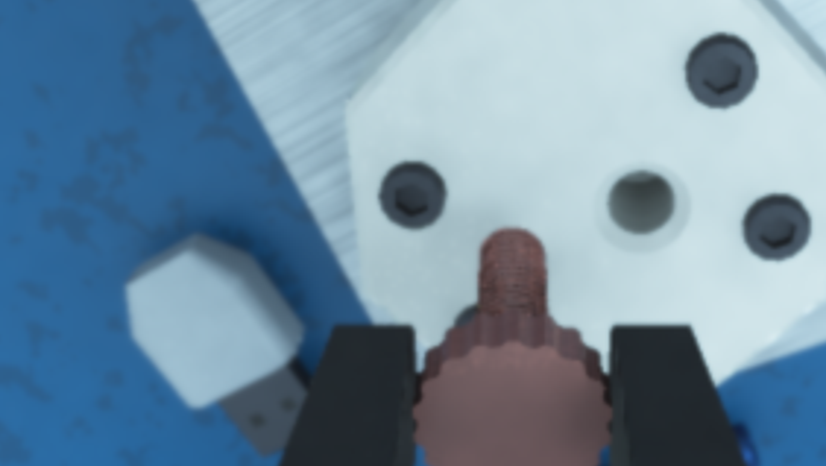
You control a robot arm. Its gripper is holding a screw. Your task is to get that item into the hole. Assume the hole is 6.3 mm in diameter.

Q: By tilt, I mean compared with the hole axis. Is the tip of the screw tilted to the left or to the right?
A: The tip is tilted to the left.

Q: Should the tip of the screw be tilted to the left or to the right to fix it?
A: The tip should be tilted to the right.

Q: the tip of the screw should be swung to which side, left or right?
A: right

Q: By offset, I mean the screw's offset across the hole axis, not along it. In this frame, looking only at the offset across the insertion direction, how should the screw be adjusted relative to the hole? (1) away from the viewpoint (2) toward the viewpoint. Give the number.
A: 2

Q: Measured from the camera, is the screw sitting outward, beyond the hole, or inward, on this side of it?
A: Outward

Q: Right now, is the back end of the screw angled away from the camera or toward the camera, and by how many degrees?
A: Away from the camera, 5 degrees

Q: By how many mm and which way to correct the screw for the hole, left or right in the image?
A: 11.2 mm right

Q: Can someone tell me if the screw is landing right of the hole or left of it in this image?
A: It's landing left of it.

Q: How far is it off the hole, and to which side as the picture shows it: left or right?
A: 11.2 mm to the left
